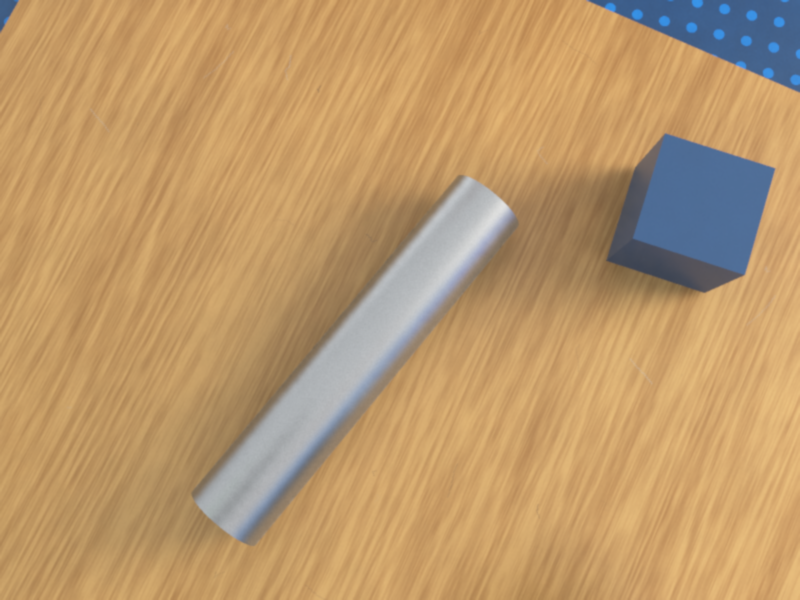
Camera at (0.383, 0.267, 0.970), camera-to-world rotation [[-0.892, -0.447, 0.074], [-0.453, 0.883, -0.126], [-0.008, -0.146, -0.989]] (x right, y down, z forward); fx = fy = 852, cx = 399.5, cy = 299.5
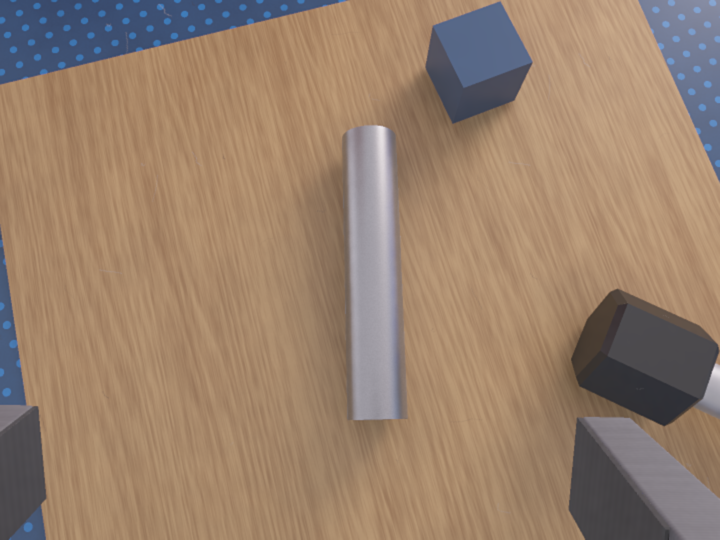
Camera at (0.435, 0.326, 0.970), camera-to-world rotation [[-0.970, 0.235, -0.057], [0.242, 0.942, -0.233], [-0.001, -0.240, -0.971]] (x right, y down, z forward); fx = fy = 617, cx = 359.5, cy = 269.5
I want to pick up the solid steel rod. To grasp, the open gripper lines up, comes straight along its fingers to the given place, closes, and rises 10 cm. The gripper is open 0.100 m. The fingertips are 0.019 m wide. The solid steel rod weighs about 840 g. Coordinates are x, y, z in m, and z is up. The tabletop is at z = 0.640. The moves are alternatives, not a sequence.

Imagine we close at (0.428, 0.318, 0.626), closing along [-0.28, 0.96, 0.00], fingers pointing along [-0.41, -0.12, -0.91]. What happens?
A finger hits the table on the way in.

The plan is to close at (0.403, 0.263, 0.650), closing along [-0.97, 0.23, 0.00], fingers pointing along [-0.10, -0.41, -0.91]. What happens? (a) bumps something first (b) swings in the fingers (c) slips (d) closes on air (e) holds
e

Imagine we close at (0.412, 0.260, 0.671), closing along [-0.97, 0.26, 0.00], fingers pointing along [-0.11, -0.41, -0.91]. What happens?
It slips out of the fingers as they lift.
